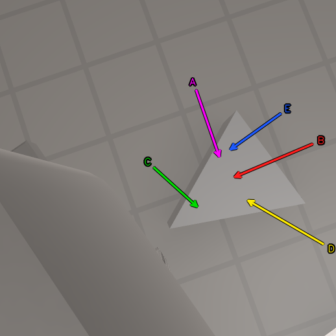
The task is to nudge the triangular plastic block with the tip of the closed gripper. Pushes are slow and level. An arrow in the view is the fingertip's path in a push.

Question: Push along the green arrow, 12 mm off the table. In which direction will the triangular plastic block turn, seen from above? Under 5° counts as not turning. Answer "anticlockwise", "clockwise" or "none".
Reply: anticlockwise
